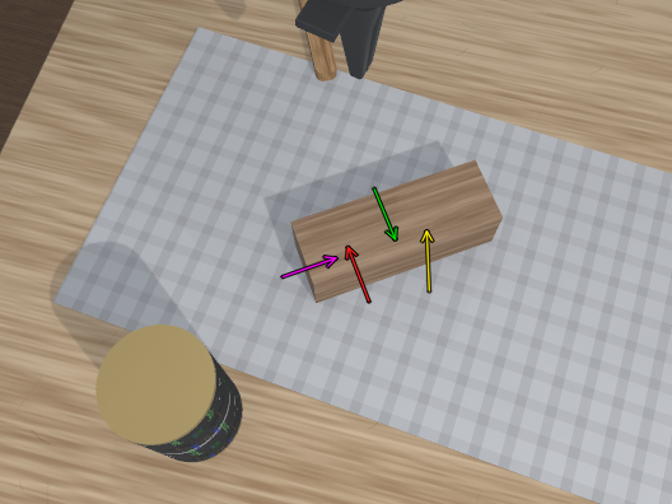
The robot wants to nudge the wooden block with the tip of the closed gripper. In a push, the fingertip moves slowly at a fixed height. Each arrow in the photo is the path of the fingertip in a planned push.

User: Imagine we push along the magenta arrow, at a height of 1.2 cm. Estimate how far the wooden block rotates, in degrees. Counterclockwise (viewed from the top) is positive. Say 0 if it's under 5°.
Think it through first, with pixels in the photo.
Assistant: The push goes from (282, 276) to (335, 258).
In the photo, it goes mostly right.
The center of mass is at (395, 231). Projected to the push's height, it's at (394, 237).
The push's line passes through the center of mass.
Pushing right, through the center of mass, slides it with almost no turn.
Answer: 0
